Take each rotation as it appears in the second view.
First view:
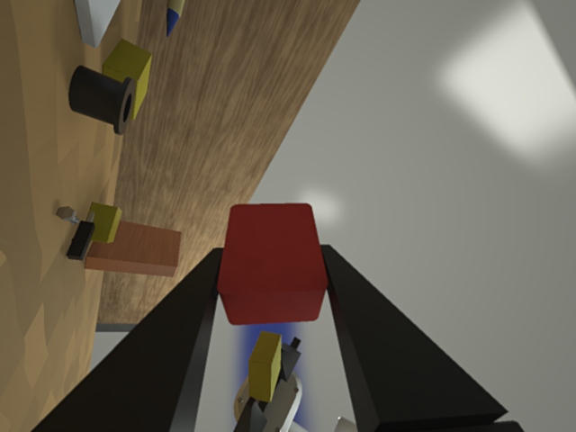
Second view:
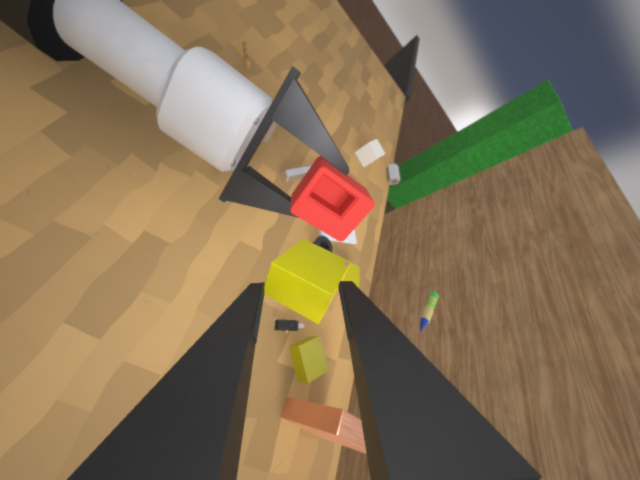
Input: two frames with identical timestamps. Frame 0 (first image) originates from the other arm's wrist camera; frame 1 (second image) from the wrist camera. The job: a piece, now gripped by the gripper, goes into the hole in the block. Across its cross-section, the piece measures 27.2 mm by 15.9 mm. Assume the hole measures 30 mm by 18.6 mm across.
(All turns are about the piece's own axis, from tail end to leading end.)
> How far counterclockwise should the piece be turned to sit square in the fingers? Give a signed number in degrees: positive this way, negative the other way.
20
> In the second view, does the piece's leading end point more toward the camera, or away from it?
Away
